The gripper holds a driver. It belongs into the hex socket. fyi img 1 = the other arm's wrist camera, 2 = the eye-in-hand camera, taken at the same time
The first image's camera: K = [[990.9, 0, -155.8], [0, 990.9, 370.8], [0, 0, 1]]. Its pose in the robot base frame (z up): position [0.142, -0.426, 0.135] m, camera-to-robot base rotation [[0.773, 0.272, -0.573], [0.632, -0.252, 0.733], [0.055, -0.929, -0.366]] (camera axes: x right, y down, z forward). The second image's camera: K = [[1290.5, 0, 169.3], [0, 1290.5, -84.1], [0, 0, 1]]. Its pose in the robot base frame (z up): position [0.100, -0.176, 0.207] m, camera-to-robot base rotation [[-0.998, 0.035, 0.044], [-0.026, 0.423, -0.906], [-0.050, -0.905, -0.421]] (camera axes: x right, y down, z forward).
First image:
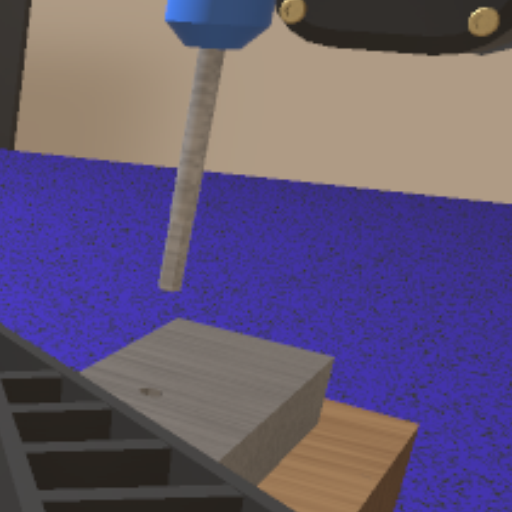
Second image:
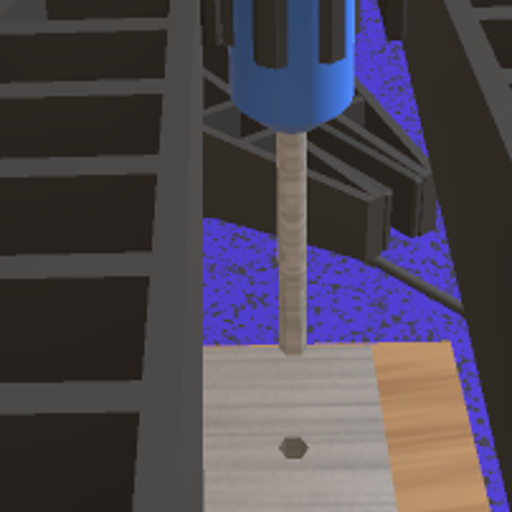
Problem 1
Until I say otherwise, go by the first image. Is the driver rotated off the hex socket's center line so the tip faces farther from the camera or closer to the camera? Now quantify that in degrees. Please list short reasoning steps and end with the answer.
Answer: If it were straight, the driver would be seen about 75° from end-on
It's seen about 75° from end-on
Its tail end leans 75 - 75 = 0°
Answer: 0°
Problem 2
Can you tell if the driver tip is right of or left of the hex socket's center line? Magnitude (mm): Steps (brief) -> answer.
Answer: Tip at [169, 289], hex socket at [151, 392]
Gap along the axis ≈ 15.7 mm
Pushed straight in, it lands at [150, 392]
Its miss has a component of 0.8 px left
Scale that way ≈ 7.13 px/mm
Offset = 0.8 / 7.13 = 0.1 mm
Answer: left, 0.1 mm
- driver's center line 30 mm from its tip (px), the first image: [208, 67]
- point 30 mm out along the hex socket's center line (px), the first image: [188, 188]
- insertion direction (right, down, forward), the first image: [-0.06, 0.93, 0.37]
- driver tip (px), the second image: [293, 348]
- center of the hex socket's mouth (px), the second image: [293, 447]
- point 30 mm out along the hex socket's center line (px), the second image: [291, 251]
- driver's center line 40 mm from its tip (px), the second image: [291, 53]
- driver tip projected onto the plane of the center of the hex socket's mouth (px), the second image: [294, 447]
